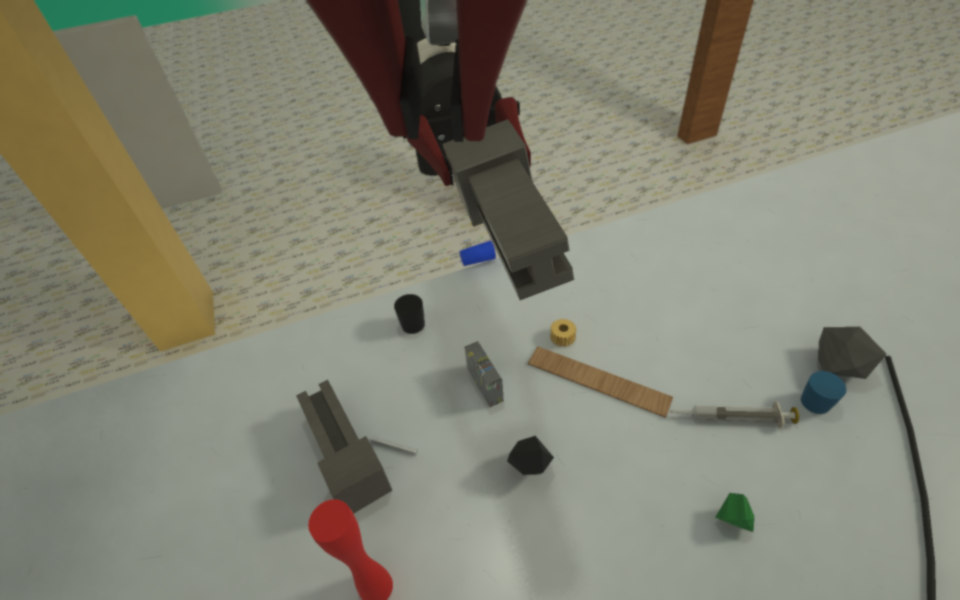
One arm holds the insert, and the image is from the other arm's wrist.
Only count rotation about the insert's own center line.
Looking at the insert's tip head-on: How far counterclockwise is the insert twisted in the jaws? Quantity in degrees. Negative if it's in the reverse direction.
+10
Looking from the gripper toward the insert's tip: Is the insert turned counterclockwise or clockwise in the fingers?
Clockwise
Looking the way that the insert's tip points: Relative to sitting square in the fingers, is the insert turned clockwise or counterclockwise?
Clockwise
